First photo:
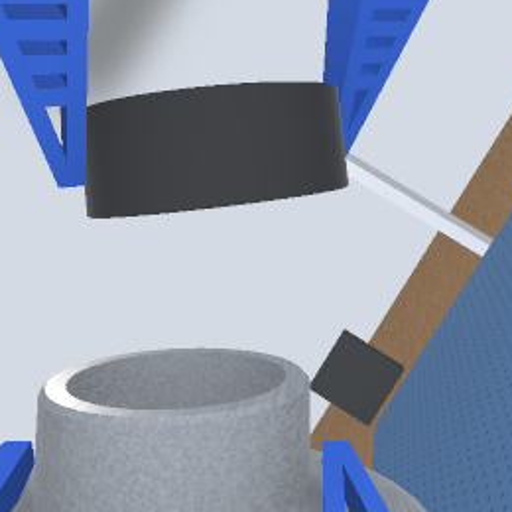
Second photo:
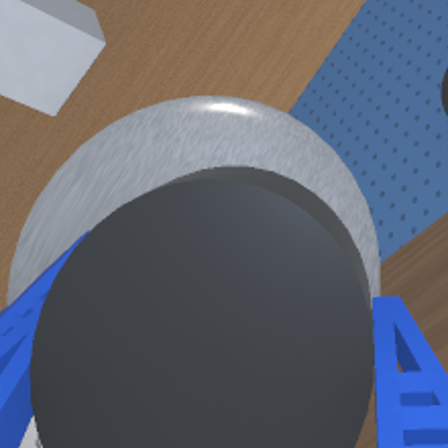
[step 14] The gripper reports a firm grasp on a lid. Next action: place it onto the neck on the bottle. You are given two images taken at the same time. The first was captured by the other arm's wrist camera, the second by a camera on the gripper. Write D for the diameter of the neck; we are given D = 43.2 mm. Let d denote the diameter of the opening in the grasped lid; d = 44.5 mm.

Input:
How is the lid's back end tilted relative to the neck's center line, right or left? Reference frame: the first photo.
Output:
Left
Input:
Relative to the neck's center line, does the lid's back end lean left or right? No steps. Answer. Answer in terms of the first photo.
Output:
Left
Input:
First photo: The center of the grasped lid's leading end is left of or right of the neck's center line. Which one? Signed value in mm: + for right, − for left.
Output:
6.6
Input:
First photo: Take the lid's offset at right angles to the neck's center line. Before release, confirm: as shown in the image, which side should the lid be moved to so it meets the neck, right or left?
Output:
Left
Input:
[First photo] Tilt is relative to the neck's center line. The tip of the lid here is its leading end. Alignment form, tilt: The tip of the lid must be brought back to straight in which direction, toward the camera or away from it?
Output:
The tip must be brought back 2° toward the camera.
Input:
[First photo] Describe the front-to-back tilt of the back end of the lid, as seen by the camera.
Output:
Leaning toward the camera
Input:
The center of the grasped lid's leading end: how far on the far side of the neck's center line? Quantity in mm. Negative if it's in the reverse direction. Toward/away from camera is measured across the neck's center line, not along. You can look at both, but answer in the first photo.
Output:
10.6
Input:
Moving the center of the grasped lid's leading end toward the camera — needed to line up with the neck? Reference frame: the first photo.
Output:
Yes
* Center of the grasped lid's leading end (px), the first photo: [222, 200]
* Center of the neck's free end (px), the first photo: [179, 375]
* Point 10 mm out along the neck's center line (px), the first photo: [181, 313]
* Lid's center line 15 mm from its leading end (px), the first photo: [213, 121]
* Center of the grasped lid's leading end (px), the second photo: [228, 314]
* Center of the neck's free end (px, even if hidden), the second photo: [188, 316]
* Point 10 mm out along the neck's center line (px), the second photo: [182, 332]
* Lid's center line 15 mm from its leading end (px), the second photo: [208, 348]
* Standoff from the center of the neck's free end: 28.8 mm
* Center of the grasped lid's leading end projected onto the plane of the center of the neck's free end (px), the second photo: [236, 271]
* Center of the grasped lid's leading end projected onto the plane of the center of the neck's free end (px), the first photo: [218, 359]
